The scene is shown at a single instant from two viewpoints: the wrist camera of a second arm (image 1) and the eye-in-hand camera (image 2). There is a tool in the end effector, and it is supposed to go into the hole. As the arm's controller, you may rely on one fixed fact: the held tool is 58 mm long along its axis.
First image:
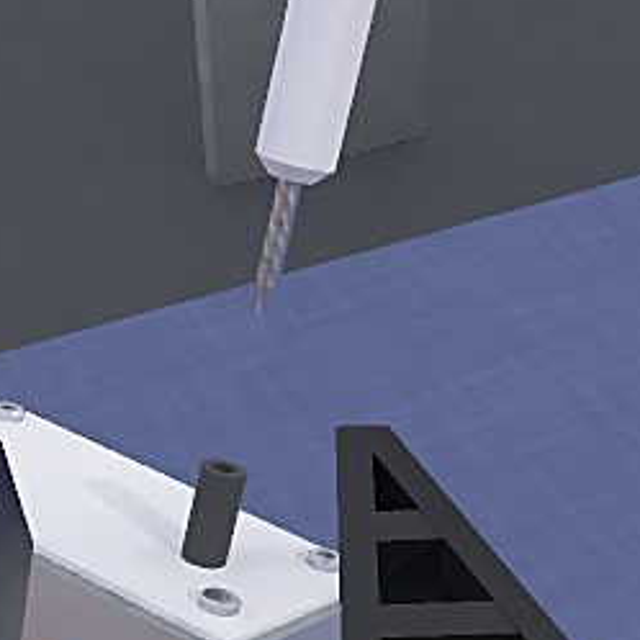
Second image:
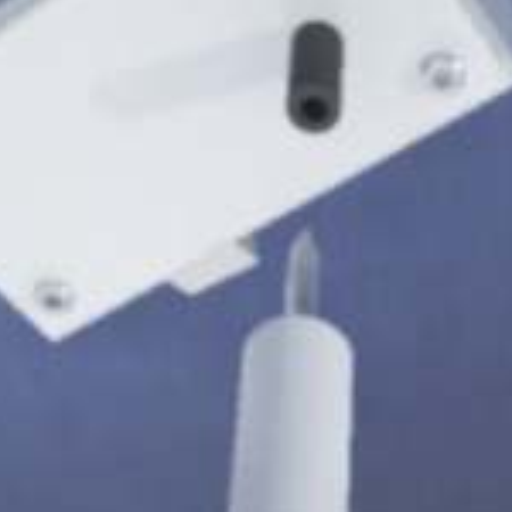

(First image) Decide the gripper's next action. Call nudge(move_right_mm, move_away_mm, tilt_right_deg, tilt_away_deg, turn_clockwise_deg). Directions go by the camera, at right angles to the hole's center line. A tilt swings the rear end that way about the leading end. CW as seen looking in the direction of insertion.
nudge(0.0, 0.0, 0, 0, 0)
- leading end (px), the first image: x=260, y=313
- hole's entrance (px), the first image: x=224, y=468
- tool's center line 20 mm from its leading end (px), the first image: x=298, y=146
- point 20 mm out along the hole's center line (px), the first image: x=260, y=313
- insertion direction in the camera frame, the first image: [-0.24, 0.91, 0.33]
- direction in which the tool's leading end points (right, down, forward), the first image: [-0.24, 0.91, 0.33]
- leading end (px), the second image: x=306, y=229
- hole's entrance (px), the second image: x=313, y=110
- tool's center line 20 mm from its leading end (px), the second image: x=297, y=370
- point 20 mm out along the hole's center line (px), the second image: x=306, y=229
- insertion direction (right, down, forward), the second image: [-0.02, -0.77, 0.64]
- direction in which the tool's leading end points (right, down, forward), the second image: [-0.02, -0.77, 0.64]
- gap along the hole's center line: 0.0201 m
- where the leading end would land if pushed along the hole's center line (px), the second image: x=313, y=110
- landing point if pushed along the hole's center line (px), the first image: x=224, y=468
